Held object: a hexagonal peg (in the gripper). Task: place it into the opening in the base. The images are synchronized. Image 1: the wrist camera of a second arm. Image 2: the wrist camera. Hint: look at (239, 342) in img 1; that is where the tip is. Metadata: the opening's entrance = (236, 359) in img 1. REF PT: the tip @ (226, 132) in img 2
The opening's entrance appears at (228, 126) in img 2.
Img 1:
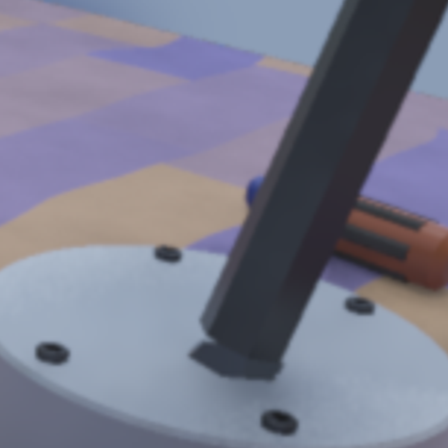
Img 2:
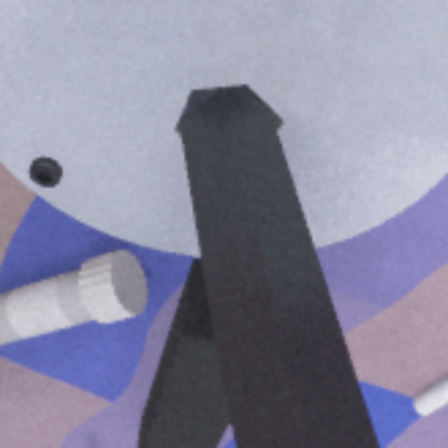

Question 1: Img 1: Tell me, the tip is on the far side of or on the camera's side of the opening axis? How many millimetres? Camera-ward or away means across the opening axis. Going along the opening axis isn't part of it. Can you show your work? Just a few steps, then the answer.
Img 1: tip at (239, 342), opening at (236, 359)
Img 2: tip at (226, 132), opening at (228, 126)
Let g be the gap along the axis, d the offset away from img 1's camera, and s the offset to the right in img 1
s ≈ -0.1 mm
In img 1 it looks 3.3 mm out along the axis: 0.92 g + 0.38 d = 3.3
In img 2 it looks 1.1 mm out along the axis: 0.63 g - 0.77 d + 0.01 s = 1.1
Solving: g = 3.1 mm, d = 1.1 mm
So: Far side, 1.1 mm
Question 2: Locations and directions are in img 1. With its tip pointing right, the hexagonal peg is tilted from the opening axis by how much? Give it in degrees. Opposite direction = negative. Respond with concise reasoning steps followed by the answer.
Tip at (239, 342)
50 mm back along its center line: (355, 90)
If it were straight, that would be at (292, 77)
The difference has a component of 64.4 px right
At about 5.9 px/mm, that's 64.4 / 5.9 = 10.9 mm
Its rear end leans asin(10.9 / 50) = 13° that way, so its tip points left
So: -13
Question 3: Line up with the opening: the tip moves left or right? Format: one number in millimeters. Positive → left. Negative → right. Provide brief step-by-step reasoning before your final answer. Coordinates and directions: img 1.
Tip at (239, 342), opening at (236, 359)
Gap along the axis ≈ 3.1 mm
Pushed straight in, it lands at (236, 357)
Its miss has a component of 0.7 px left
Scale that way ≈ 5.53 px/mm
Offset = 0.7 / 5.53 = 0.1 mm
So: -0.1
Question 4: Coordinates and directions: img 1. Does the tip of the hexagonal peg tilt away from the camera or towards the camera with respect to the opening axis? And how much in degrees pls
Towards, 7 degrees
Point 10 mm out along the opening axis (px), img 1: (246, 309)
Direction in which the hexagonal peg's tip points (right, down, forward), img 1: [-0.35, 0.89, 0.28]
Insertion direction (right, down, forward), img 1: [-0.11, 0.93, 0.35]
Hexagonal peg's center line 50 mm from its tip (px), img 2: (284, 371)
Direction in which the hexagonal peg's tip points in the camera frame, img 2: [-0.24, -0.68, 0.69]
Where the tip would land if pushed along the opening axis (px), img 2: (228, 121)
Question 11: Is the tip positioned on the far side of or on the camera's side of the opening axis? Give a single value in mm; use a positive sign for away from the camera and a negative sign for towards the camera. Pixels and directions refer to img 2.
-1.1
